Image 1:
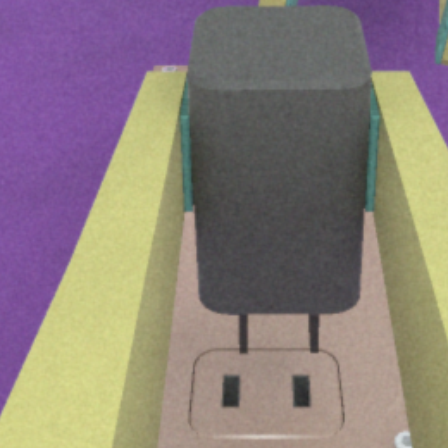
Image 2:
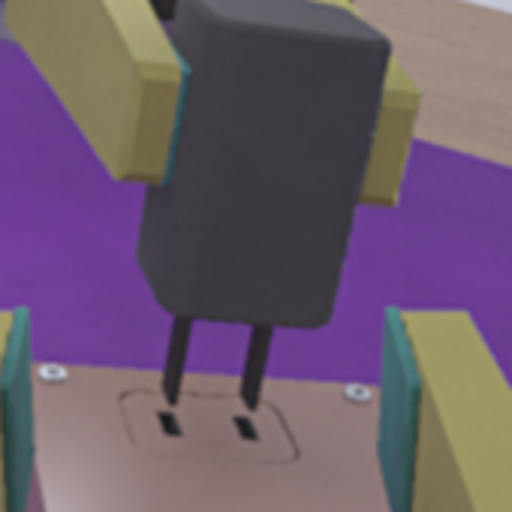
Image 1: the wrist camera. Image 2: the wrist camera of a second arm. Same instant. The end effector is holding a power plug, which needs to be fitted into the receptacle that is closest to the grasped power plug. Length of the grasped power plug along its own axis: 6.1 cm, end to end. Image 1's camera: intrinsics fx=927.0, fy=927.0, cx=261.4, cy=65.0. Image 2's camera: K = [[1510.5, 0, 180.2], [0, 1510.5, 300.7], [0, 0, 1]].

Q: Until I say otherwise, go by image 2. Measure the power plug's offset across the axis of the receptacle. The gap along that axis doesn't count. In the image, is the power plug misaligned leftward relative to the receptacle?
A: Yes
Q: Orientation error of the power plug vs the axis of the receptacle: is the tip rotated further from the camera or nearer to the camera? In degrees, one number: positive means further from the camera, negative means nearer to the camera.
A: -2
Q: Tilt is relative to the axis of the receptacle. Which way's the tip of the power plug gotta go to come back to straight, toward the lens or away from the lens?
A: Away
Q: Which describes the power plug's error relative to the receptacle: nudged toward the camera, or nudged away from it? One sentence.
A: It's nudged toward the camera.
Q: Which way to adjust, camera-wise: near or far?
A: Far.
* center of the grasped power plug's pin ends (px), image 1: (278, 342)
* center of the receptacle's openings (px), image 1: (266, 390)
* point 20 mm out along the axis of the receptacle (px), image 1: (266, 302)
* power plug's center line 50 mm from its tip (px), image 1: (278, 104)
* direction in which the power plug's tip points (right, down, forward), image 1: [0.01, 0.89, 0.46]
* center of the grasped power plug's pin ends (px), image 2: (208, 401)
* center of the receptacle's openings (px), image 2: (207, 425)
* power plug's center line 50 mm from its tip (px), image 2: (269, 88)
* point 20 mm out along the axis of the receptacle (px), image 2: (230, 313)
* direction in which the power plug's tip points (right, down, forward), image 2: [-0.17, 0.92, 0.35]
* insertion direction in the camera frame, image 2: [-0.17, 0.91, 0.39]
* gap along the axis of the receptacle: 6.9 mm
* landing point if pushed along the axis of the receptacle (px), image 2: (200, 440)
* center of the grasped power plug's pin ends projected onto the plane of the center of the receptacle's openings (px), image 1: (278, 371)
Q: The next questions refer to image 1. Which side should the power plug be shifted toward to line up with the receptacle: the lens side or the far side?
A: the lens side
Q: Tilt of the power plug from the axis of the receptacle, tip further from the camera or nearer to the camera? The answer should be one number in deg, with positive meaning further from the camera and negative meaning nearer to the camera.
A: 2
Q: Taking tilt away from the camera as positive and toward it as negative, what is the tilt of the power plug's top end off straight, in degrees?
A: -2°
